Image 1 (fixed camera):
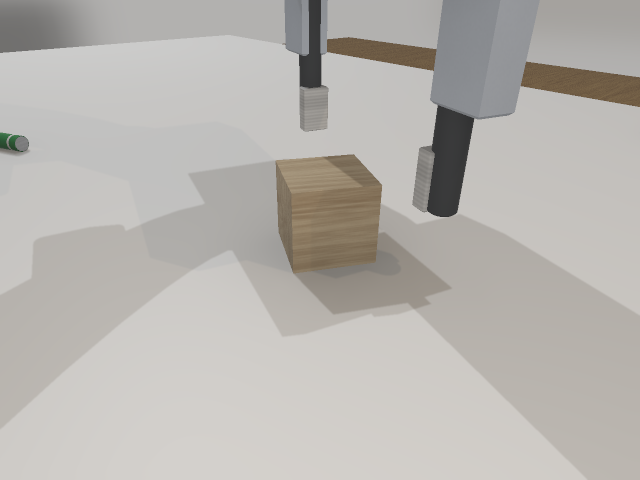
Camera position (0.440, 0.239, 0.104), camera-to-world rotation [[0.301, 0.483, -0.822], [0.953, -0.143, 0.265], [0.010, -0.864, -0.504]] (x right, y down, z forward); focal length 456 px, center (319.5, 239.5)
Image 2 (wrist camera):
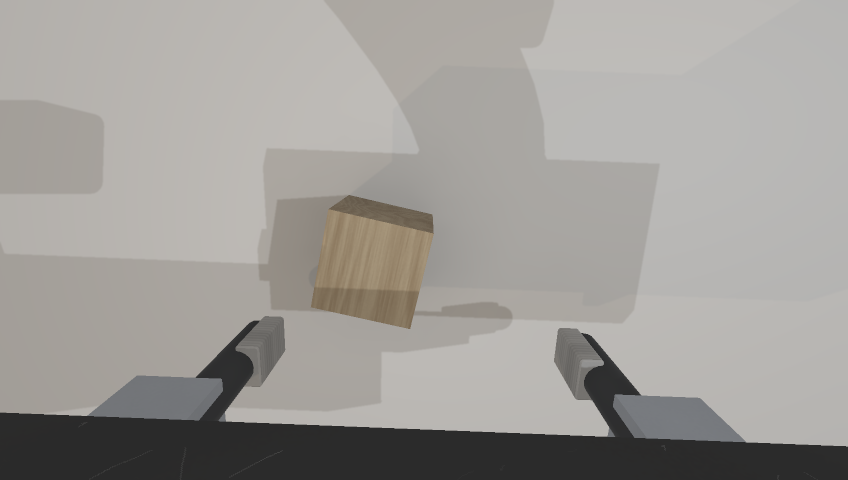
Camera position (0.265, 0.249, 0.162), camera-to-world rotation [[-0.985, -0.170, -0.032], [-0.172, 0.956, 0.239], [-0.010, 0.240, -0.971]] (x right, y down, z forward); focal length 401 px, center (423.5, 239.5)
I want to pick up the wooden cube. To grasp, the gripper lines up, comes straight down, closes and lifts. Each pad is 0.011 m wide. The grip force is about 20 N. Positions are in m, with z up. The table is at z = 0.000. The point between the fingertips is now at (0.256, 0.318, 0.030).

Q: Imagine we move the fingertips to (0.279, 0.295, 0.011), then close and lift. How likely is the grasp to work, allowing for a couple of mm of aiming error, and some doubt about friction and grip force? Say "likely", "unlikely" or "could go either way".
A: likely
